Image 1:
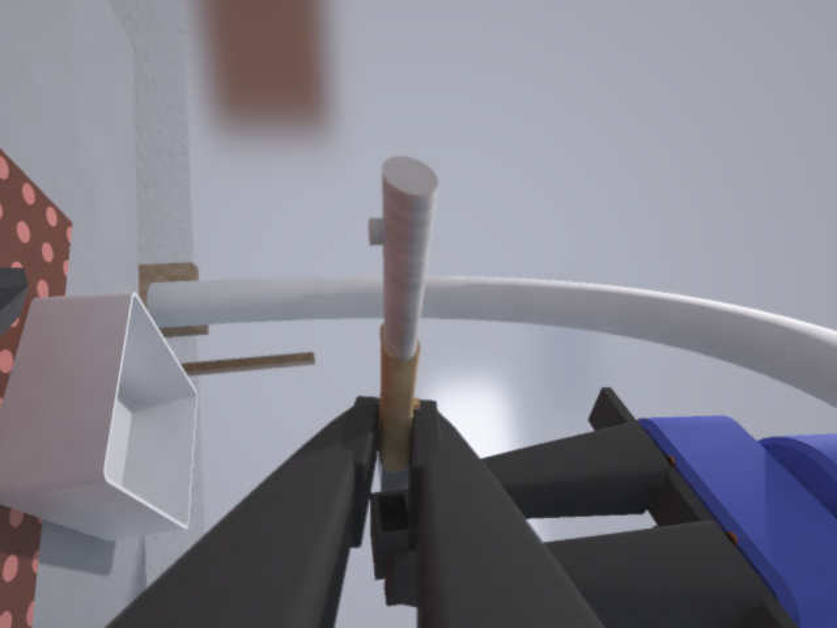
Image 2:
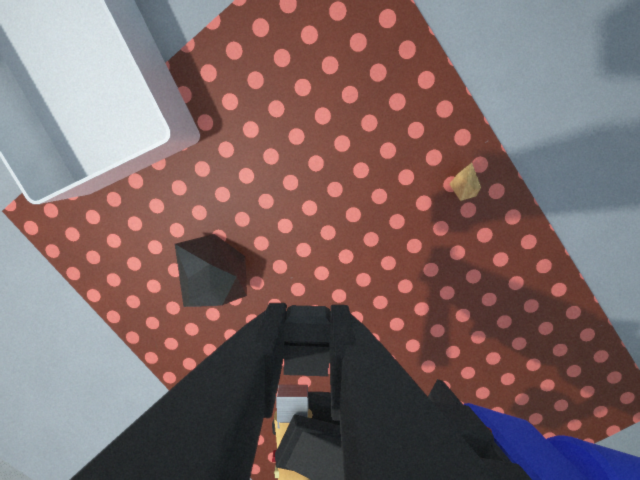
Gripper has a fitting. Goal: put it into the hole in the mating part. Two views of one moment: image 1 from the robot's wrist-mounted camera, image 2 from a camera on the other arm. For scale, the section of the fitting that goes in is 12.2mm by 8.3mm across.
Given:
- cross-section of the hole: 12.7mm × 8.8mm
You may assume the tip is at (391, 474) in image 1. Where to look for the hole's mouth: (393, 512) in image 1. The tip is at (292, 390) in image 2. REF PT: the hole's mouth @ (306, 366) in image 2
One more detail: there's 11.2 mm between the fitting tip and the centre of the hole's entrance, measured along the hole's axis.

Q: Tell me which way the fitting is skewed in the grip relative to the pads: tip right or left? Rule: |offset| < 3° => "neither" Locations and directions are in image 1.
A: neither
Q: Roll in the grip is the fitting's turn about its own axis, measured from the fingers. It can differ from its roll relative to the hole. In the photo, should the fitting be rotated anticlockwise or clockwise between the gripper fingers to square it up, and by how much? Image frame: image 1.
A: It should be rotated 11° clockwise between the fingers.
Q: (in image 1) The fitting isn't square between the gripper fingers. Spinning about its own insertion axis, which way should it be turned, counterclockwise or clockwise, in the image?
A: clockwise
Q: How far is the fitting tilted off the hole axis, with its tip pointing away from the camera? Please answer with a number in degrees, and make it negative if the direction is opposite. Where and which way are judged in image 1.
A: 2
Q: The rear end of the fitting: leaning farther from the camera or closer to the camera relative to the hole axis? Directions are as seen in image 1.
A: Closer
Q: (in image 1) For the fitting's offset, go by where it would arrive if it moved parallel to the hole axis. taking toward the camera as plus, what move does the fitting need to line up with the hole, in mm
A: +5 mm
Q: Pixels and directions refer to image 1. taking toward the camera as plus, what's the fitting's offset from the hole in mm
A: -5 mm
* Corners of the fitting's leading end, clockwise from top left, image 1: (377, 460), (401, 458), (407, 489), (381, 492)
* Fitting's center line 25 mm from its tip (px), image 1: (395, 418)
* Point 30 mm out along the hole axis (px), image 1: (397, 445)
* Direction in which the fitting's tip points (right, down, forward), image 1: [-0.07, 0.83, 0.56]
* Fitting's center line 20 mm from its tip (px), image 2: (293, 432)
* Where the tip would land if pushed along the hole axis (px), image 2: (293, 365)
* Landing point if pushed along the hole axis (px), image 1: (390, 497)
